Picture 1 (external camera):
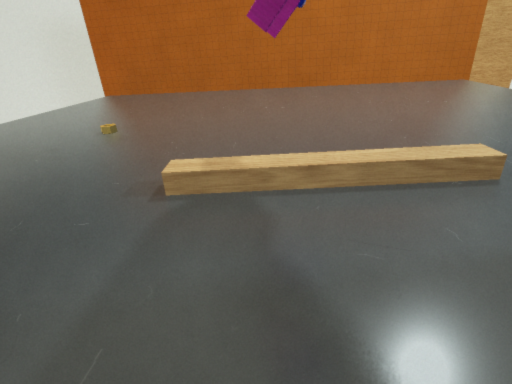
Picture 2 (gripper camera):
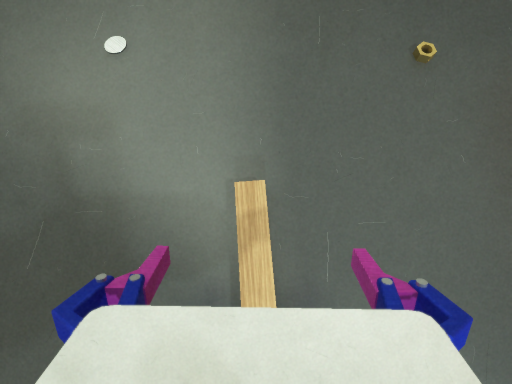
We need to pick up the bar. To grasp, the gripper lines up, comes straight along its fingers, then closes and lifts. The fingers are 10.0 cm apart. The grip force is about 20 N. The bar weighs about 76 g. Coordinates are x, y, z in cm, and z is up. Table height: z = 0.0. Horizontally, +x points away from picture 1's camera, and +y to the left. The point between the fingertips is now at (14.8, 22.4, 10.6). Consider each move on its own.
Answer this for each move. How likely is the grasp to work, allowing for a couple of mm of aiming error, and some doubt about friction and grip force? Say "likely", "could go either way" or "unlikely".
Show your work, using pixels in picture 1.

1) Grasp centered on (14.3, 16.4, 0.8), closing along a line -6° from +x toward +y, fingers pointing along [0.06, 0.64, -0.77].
Open fingertips: (361, 199) and (337, 149)
Their height above the table: 0.8 cm
Way in: clear.
The fingers overlap it by 1.8 cm from their tips.
Width at the pads: 2.8 cm
Once gripped, the pads press on it about 5° from head-on.
Weight: about 76 g
Center of mass: (326, 169)
The pads can hold that.
Answer: likely

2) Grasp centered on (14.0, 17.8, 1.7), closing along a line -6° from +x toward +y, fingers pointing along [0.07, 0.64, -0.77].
Open fingertips: (340, 189) and (323, 141)
Their height above the table: 1.7 cm
Way in: clear.
The fingers overlap it by 0.6 cm from their tips.
Width at the pads: 2.8 cm
Once gripped, the pads press on it about 5° from head-on.
Weight: about 76 g
Center of mass: (326, 169)
The pads can hold that.
Answer: likely

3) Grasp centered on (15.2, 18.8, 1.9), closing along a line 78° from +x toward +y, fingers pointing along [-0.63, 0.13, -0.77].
Open fingertips: (252, 153) and (383, 155)
Their height above the table: 1.9 cm
Way in: a finger hits the bar at (382, 152).
Answer: unlikely

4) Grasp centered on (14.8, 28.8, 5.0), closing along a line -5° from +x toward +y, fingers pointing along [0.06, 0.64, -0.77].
Open fingertips: (153, 143) and (197, 110)
Their height above the table: 5.0 cm
Way in: clear.
Between the pads: nothing. They close 4.3 cm to the side of it.
Answer: unlikely

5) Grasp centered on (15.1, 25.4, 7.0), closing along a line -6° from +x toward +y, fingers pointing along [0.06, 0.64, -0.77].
Open fingertips: (207, 102) and (235, 83)
Their height above the table: 7.0 cm
Way in: clear.
Between the pads: nothing. They close 6.3 cm short of it.
Answer: unlikely
